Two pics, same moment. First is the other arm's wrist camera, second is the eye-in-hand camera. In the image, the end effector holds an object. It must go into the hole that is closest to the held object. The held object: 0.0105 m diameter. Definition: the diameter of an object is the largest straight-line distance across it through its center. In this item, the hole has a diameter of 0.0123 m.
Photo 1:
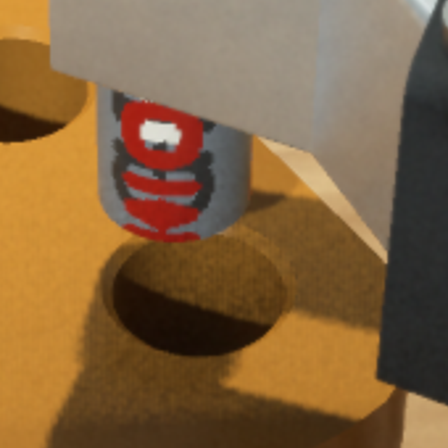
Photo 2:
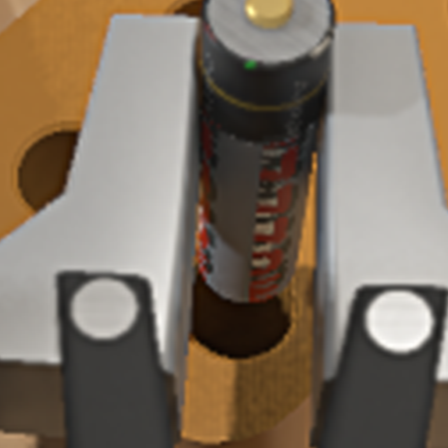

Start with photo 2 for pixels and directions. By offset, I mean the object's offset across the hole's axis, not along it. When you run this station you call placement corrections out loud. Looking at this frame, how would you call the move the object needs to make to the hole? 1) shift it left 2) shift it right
1

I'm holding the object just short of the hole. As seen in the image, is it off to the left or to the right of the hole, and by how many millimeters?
To the right, 1 mm

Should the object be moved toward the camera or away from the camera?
toward the camera

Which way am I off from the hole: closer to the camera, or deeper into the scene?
Deeper into the scene.
